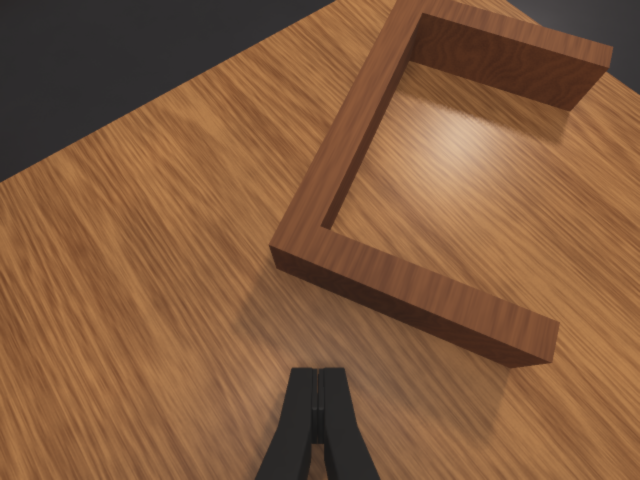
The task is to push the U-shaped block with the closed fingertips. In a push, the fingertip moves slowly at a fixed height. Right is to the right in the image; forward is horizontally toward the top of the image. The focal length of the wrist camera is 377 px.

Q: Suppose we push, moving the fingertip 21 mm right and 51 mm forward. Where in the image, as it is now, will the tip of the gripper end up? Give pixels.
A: [366, 259]

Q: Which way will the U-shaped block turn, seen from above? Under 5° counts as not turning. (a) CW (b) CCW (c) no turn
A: c

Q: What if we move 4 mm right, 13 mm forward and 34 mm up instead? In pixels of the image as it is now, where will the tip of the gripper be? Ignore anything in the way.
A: [331, 338]

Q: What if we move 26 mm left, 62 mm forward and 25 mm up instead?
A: [252, 211]
